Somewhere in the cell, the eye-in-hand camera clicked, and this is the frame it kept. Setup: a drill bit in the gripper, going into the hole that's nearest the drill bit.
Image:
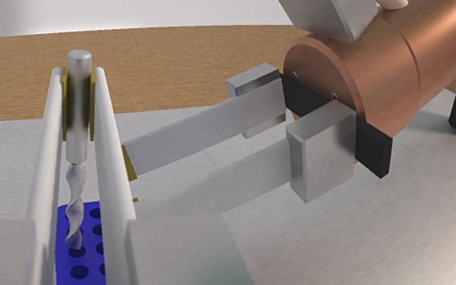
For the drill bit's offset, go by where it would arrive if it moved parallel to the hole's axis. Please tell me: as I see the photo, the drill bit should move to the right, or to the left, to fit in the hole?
To the right
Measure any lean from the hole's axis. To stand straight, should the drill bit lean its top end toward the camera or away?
away
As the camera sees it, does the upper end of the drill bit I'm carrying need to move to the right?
No
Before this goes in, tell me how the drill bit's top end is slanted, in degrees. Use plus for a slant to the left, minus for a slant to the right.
-5°
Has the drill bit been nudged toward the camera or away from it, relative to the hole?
Away from it
